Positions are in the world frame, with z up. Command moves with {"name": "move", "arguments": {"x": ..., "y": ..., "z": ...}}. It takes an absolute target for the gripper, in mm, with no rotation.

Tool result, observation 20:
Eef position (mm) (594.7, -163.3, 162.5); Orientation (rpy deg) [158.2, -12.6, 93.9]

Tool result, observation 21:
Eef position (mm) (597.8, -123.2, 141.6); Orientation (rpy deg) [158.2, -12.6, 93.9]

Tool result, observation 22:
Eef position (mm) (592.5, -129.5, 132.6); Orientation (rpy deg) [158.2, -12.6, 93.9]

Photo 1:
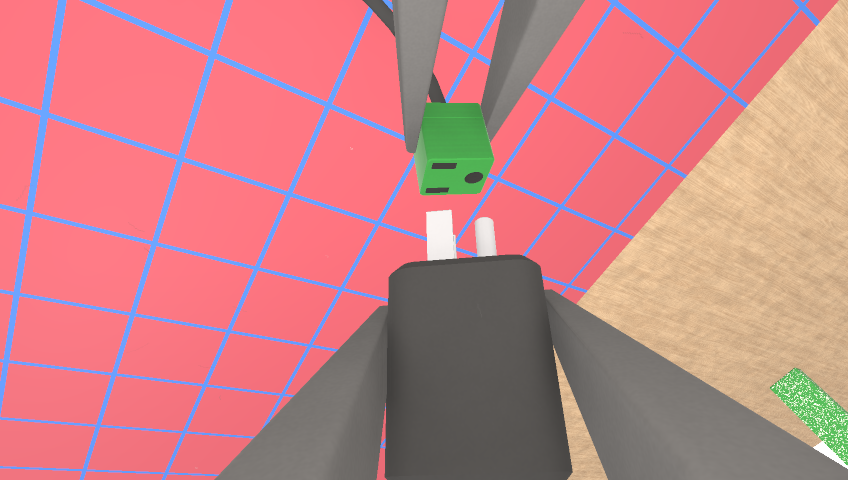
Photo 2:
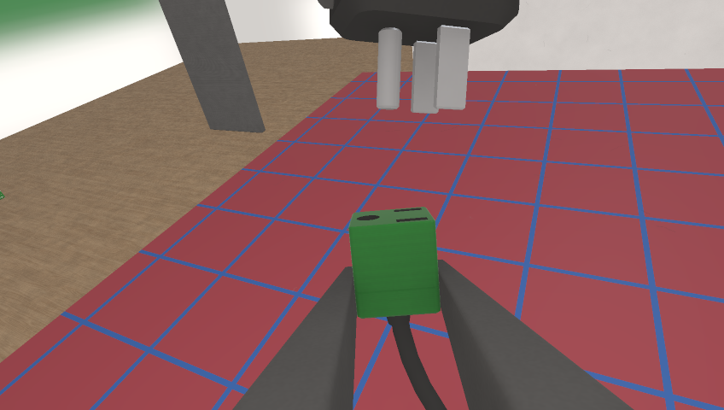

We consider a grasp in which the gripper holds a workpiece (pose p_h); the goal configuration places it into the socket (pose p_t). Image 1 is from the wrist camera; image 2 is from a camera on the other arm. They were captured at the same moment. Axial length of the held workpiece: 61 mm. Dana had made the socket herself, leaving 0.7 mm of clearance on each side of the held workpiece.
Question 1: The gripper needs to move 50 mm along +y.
{"name": "move", "arguments": {"x": 592.5, "y": -79.5, "z": 132.6}}

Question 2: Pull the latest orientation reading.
[158.2, -12.6, 93.9]

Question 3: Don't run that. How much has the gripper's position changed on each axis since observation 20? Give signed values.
(-2.2, 33.8, -29.9)
